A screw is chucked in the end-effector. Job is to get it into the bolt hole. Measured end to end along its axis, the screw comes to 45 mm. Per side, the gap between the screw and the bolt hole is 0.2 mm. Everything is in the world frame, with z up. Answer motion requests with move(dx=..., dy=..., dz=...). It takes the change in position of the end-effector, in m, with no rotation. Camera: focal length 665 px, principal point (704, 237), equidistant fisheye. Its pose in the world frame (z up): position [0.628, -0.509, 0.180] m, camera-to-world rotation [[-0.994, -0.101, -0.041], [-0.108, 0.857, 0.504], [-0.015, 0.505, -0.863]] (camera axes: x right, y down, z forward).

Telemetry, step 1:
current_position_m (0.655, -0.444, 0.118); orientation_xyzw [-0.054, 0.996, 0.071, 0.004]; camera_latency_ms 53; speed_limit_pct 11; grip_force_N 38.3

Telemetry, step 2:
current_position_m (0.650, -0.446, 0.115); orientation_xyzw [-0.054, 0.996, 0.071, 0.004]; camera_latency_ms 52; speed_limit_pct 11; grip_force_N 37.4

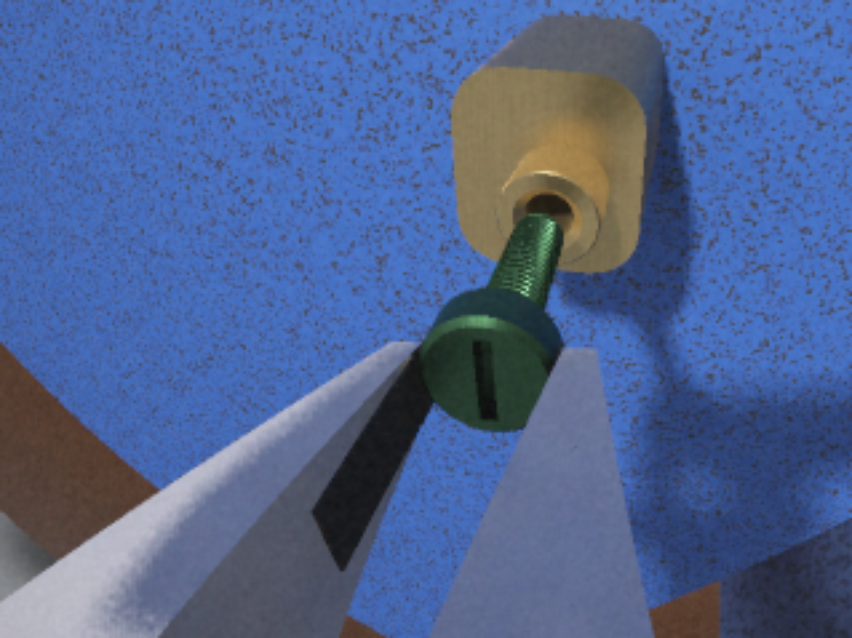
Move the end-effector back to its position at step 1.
move(dx=0.005, dy=0.002, dz=0.003)

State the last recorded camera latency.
52 ms

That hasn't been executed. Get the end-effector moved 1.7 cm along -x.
move(dx=-0.017, dy=0.000, dz=0.000)
